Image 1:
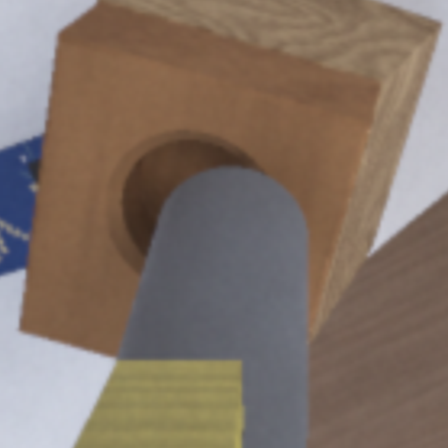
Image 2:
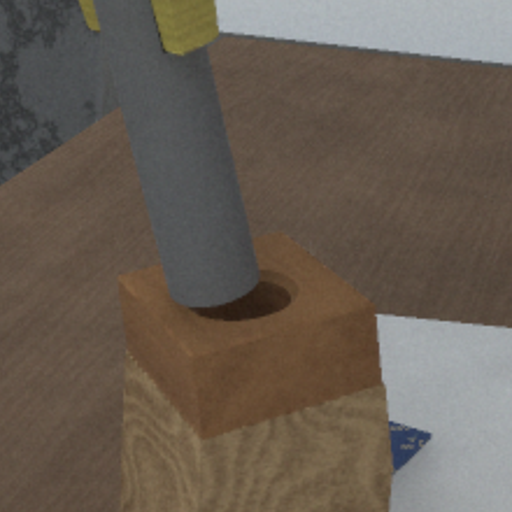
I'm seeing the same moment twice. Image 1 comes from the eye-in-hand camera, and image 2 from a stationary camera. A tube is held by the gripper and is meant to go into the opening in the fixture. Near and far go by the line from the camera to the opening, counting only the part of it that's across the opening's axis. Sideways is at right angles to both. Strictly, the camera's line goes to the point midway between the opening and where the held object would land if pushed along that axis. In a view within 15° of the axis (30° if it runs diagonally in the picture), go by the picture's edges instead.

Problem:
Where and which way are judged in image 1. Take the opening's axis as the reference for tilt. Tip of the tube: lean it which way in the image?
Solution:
Right
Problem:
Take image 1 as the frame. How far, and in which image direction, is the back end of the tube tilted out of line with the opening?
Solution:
6° to the right
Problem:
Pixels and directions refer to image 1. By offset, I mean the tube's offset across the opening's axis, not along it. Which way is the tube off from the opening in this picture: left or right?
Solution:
right
